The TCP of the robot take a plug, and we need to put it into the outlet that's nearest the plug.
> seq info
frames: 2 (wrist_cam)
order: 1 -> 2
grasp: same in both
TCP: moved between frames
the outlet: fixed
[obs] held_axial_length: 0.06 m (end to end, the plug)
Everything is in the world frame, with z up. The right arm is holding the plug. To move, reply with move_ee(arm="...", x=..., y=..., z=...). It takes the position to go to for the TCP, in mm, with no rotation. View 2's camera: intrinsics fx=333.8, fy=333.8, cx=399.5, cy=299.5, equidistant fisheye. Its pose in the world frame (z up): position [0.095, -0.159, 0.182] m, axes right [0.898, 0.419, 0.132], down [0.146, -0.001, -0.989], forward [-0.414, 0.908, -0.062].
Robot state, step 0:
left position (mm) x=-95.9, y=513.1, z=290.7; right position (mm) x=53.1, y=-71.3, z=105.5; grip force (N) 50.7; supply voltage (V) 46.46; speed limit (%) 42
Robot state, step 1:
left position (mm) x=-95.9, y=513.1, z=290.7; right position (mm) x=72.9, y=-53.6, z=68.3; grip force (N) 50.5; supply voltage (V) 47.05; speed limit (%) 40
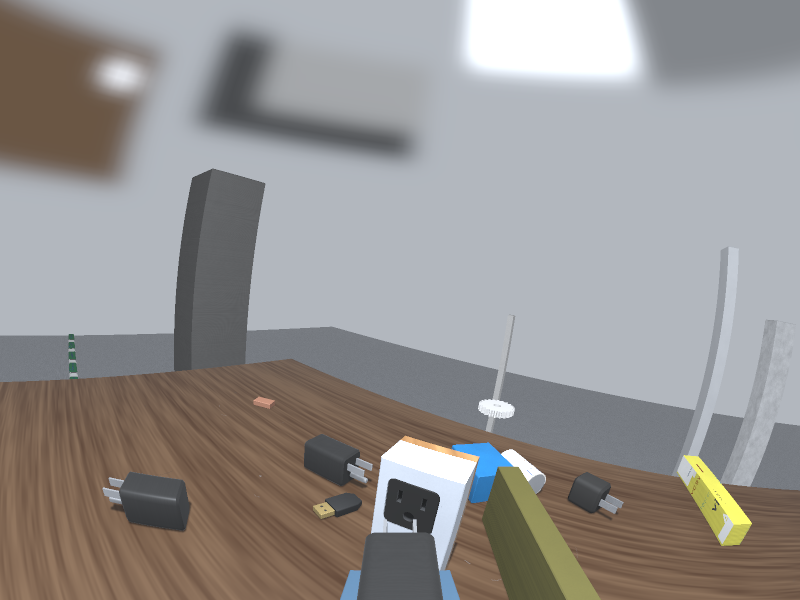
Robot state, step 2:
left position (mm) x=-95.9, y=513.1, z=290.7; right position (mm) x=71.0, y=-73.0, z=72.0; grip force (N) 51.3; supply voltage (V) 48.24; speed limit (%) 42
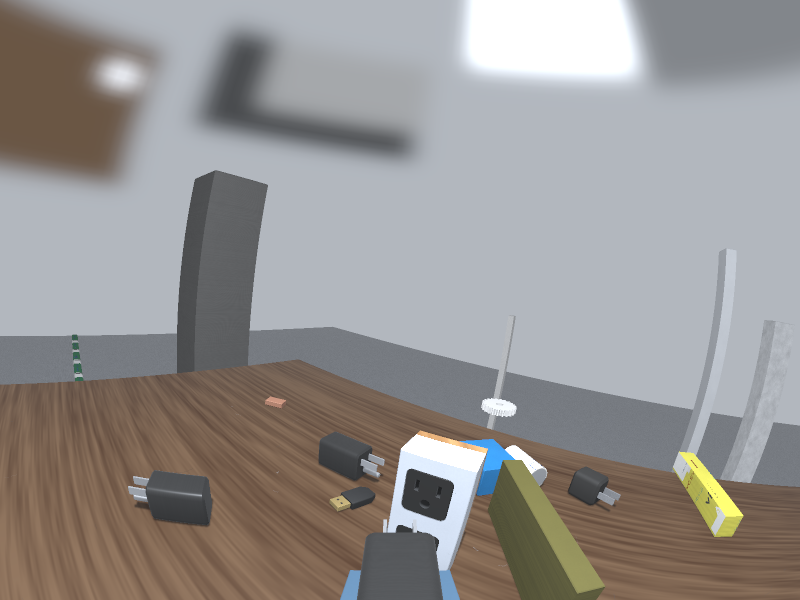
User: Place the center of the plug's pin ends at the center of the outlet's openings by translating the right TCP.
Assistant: move_ee(arm="right", x=70.0, y=-36.2, z=70.1)
